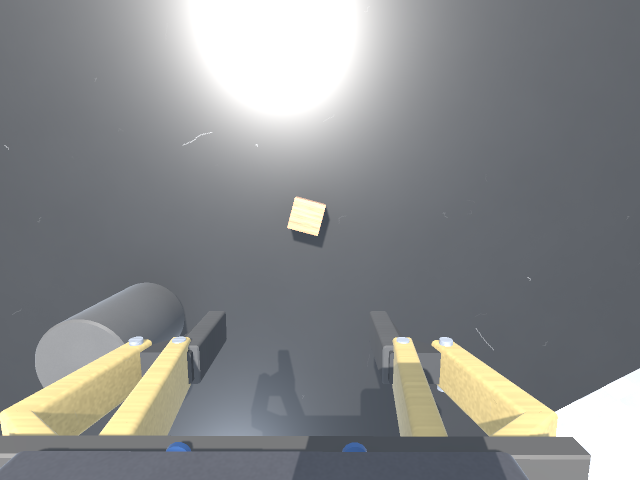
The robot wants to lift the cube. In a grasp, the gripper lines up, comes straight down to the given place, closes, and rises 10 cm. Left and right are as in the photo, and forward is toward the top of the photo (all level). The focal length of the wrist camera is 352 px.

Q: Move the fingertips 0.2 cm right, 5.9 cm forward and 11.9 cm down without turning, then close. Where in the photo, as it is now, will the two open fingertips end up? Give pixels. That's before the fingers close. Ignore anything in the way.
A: (268, 191) and (352, 191)

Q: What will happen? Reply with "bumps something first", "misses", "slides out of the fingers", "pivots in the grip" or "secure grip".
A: slides out of the fingers
